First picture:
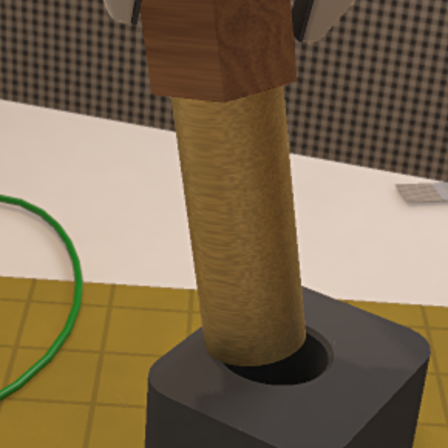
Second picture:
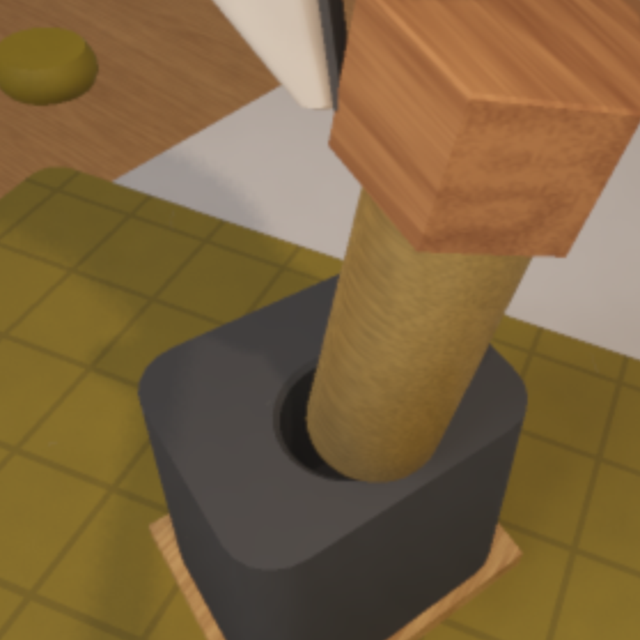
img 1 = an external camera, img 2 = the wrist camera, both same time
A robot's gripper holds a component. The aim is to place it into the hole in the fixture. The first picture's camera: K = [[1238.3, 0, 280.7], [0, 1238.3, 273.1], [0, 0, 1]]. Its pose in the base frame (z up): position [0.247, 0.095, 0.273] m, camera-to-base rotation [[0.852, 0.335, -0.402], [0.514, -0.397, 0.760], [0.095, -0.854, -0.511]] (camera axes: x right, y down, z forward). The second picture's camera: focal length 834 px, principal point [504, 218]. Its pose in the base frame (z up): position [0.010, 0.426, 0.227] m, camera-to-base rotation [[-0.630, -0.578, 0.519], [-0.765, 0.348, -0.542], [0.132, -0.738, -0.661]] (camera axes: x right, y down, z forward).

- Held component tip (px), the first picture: [255, 338]
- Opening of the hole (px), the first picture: [274, 350]
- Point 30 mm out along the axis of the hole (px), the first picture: [284, 263]
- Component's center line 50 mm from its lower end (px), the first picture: [237, 185]
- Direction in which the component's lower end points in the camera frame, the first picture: [0.09, 0.87, 0.48]
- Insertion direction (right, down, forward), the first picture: [-0.10, 0.85, 0.51]
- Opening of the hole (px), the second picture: [353, 411]
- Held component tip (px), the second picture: [376, 417]
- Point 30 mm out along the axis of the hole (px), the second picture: [355, 324]
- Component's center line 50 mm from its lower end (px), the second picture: [425, 284]
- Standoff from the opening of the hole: 3.0 mm
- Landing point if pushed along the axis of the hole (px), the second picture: [375, 424]
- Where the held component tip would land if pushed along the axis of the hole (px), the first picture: [254, 346]

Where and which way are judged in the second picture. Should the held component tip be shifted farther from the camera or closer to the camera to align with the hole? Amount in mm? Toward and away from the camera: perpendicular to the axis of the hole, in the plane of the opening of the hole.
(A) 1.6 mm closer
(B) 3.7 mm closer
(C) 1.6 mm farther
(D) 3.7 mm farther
D

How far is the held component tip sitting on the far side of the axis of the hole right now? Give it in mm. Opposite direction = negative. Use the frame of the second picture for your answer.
-3.7

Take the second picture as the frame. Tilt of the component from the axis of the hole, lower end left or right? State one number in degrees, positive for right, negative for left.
-8.5

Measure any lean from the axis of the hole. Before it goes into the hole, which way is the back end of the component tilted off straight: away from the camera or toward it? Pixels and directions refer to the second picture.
The back end is tilted 6.5° toward the camera.

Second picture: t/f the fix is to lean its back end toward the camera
false

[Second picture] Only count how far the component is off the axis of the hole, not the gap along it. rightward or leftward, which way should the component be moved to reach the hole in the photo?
leftward

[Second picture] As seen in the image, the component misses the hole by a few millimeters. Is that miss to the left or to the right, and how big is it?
To the right, 5.1 mm

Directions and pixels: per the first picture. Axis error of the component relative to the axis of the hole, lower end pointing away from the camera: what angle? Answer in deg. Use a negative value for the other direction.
-1.8
